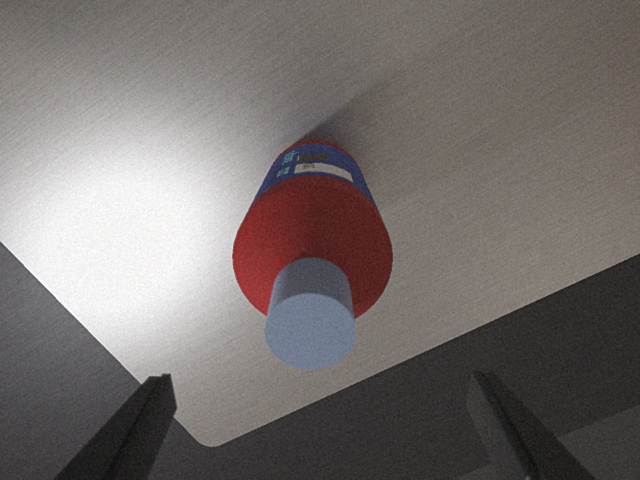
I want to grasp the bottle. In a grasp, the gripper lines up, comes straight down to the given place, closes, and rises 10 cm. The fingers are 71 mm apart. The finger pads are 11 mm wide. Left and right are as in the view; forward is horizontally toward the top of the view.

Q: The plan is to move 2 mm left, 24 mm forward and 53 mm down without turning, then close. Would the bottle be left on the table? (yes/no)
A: yes
